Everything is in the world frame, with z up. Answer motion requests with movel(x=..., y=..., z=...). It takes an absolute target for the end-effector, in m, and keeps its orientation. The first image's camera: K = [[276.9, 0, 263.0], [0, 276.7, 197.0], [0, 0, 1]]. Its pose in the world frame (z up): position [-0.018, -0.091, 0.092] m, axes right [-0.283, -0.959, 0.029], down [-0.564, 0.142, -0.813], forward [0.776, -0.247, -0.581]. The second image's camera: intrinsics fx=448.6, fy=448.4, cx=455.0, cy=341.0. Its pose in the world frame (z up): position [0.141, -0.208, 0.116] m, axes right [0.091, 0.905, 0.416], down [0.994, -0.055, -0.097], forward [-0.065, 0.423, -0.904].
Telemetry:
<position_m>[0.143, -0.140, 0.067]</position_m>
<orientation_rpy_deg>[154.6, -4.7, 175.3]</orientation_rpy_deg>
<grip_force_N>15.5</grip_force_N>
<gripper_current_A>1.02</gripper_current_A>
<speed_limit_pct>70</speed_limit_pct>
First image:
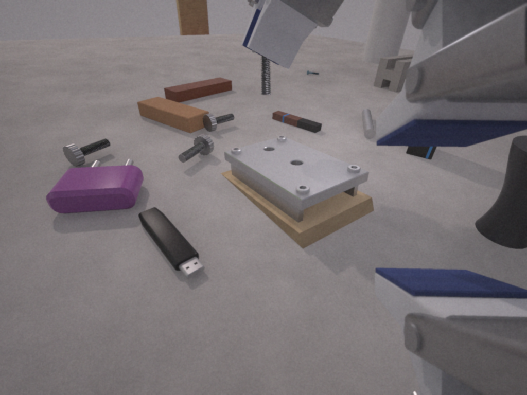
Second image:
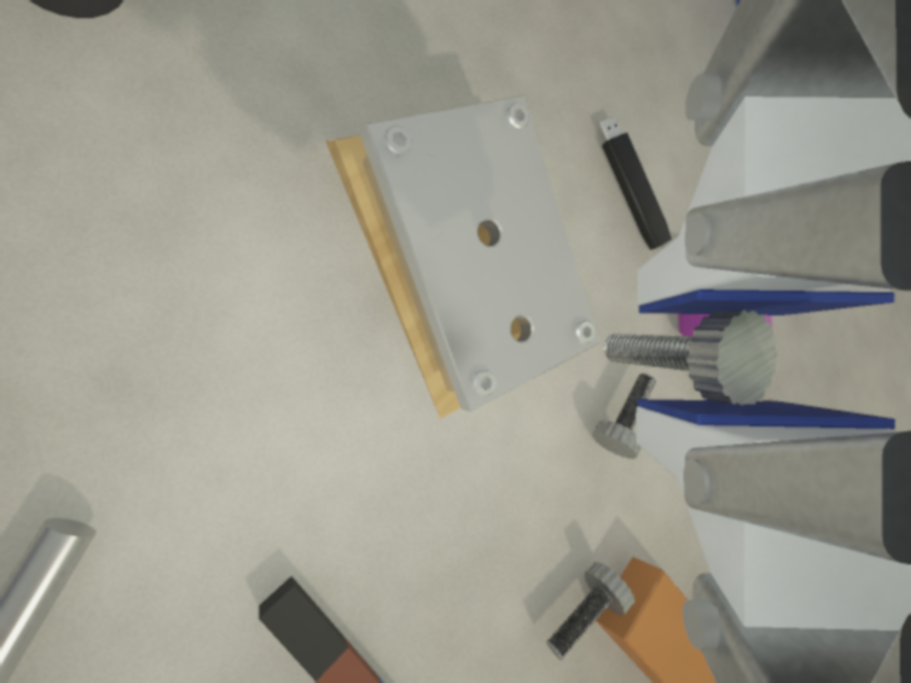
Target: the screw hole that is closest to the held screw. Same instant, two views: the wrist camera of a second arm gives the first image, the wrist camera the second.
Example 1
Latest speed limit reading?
70%
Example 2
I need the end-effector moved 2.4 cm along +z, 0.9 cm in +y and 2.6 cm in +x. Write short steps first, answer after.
Now at [0.143, -0.140, 0.067]
Move by [0.026, 0.009, 0.024]
x: 0.143 + 0.026 = 0.169
y: -0.140 + 0.009 = -0.131
z: 0.067 + 0.024 = 0.091
Final answer: movel(x=0.169, y=-0.131, z=0.091)
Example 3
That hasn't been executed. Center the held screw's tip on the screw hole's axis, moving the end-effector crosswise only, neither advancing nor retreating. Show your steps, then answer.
Now at [0.143, -0.140, 0.067]
Move by [-0.005, 0.000, 0.000]
x: 0.143 - 0.005 = 0.138
y: -0.140 + 0.000 = -0.140
z: 0.067 + 0.000 = 0.067
Final answer: movel(x=0.138, y=-0.140, z=0.067)
